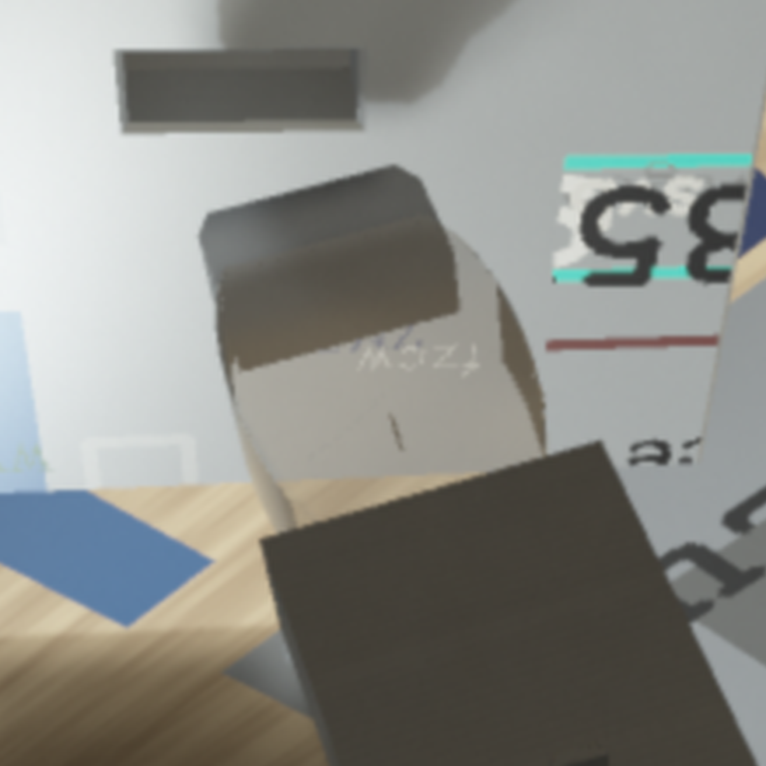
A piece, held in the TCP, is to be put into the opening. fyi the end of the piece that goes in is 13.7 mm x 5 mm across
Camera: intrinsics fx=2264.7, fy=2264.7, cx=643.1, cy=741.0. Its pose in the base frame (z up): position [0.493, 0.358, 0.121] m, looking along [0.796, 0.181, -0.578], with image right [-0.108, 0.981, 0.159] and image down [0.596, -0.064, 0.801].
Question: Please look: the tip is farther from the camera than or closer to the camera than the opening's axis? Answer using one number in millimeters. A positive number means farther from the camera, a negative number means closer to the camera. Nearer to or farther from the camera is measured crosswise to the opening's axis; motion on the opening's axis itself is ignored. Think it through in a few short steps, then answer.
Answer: Tip at [305, 214], opening at [242, 91]
Gap along the axis ≈ 6.2 mm
Pushed straight in, it lands at [298, 147]
Its miss has a component of 59.8 px farther from the camera
Scale that way ≈ 13.33 px/mm
Offset = 59.8 / 13.33 = 4.5 mm
So: 4.5

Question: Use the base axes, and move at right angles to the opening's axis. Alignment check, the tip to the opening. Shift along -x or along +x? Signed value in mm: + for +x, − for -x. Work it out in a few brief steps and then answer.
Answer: Move right ≈ -3.0 mm, along [-0.06, 1.00, 0.00]
Move farther from the camera ≈ -4.5 mm, along [1.00, 0.06, 0.00]
x: -3.0 × -0.06 + -4.5 × 1.0 = -4.3 mm
So: -4.3

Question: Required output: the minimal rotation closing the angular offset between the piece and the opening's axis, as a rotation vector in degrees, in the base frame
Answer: [12, -1, 0]

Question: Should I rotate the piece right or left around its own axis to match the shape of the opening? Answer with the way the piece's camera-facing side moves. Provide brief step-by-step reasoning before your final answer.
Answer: Across its tip, its midline runs from [212, 239] to [397, 190]
Matched to the opening, that would run from [211, 229] to [397, 199]
So it's rolled about 7° left
So: Right

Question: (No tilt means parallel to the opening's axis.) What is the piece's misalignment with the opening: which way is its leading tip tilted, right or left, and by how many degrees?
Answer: Left, 12 degrees

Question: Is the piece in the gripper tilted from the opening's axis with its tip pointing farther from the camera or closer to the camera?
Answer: Closer

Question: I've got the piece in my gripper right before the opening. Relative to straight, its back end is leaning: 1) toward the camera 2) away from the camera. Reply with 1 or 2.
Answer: 2

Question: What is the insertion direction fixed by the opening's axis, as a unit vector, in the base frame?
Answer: [0.00, 0.00, -1.00]

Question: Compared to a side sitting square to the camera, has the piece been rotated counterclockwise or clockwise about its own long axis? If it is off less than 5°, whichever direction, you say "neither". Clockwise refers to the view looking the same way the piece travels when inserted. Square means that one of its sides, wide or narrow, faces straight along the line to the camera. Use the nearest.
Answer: Clockwise

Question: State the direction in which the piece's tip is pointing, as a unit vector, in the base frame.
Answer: [-0.02, -0.20, -0.98]
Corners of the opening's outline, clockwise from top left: [121, 56], [358, 53], [358, 124], [128, 128]
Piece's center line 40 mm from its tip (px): [520, 729]
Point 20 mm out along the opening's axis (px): [263, 321]
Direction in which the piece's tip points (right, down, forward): [-0.35, -0.78, 0.52]
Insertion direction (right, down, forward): [-0.16, -0.80, 0.58]
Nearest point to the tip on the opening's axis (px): [248, 158]
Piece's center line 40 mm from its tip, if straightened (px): [363, 744]
